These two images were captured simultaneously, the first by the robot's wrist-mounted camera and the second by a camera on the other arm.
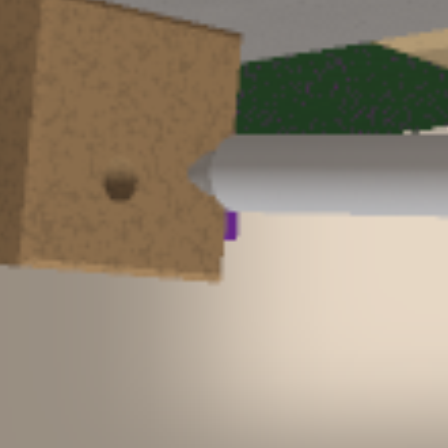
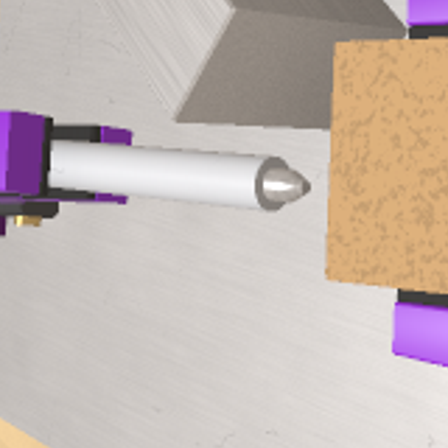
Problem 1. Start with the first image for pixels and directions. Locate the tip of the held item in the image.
(193,173)
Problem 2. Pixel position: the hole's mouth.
(120,179)
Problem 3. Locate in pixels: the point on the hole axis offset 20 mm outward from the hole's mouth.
(288,186)
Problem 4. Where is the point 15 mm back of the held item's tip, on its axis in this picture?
(331,174)
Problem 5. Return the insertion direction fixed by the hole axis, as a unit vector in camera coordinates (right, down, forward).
[-0.80, -0.05, 0.60]
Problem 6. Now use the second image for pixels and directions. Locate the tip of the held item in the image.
(306,187)
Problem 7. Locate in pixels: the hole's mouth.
(373,184)
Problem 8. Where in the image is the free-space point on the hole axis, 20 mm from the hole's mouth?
(234,177)
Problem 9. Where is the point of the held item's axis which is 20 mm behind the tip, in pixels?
(181,175)
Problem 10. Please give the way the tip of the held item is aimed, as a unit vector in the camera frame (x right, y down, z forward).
[0.76, 0.10, -0.64]
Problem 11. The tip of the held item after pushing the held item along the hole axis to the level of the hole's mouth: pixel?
(376,191)
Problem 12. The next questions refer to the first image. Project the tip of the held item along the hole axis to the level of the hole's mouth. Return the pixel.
(114,170)
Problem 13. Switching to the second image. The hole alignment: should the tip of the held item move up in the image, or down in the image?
up
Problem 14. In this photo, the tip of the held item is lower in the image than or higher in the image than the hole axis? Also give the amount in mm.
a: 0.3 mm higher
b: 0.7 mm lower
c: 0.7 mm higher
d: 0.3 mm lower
b
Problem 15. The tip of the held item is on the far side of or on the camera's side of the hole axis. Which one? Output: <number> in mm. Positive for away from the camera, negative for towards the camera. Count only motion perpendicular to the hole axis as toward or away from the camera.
+0.7
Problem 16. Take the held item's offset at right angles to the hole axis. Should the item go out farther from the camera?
No
